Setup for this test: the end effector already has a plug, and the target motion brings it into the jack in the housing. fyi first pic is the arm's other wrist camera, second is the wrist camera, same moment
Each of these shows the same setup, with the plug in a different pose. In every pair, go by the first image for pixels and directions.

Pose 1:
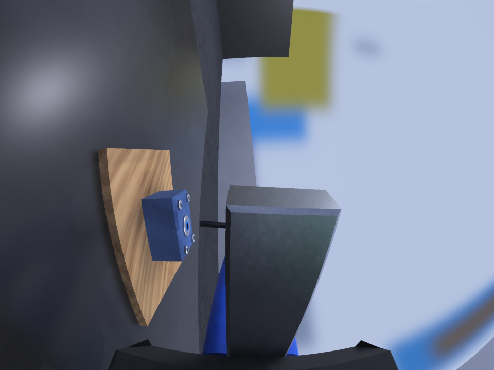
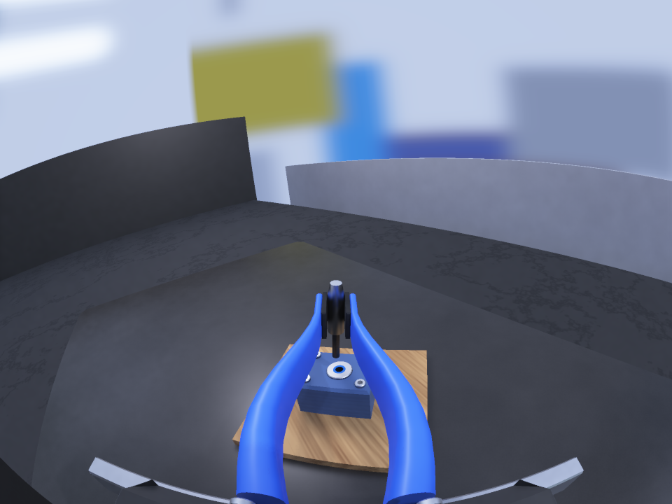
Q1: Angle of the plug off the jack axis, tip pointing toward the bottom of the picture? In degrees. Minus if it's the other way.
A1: -6

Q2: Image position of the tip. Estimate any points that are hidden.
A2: [199, 223]

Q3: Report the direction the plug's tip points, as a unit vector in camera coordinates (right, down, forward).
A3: [-1.00, -0.05, -0.02]

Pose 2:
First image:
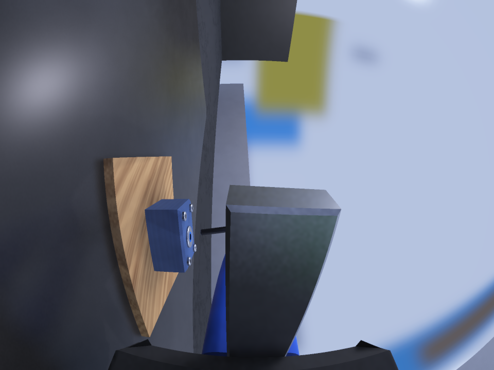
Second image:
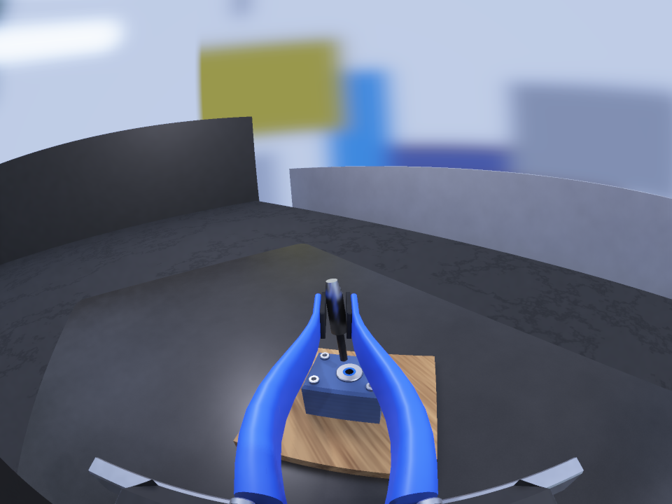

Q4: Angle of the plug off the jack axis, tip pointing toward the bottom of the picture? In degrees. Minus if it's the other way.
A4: 6

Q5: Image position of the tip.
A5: [200, 232]

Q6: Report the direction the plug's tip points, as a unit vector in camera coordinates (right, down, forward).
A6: [-0.99, 0.13, -0.09]
